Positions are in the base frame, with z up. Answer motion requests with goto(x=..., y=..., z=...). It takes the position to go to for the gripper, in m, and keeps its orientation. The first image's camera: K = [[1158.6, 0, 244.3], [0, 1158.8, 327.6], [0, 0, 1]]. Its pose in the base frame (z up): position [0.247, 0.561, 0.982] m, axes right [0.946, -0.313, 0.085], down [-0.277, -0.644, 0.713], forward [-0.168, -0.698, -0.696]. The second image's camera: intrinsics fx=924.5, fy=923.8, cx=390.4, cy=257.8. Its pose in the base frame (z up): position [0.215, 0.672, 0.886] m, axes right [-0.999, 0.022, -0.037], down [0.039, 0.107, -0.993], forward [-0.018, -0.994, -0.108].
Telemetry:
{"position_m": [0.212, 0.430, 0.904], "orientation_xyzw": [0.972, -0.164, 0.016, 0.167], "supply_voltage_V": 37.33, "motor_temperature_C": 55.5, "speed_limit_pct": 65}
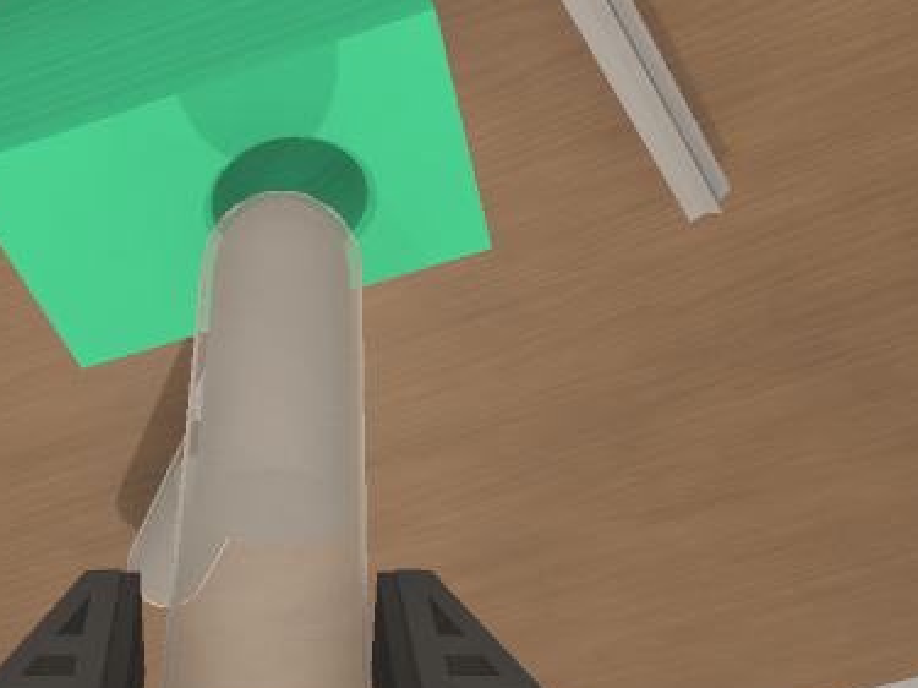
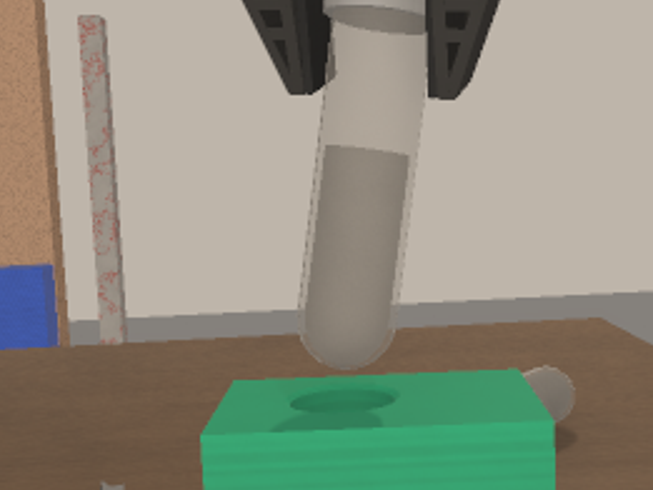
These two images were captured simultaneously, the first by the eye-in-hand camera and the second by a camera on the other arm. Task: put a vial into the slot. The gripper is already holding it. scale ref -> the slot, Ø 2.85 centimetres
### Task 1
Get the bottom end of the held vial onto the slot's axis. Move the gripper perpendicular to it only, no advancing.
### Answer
goto(x=0.212, y=0.423, z=0.904)
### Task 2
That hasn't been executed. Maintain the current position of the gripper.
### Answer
goto(x=0.212, y=0.430, z=0.904)
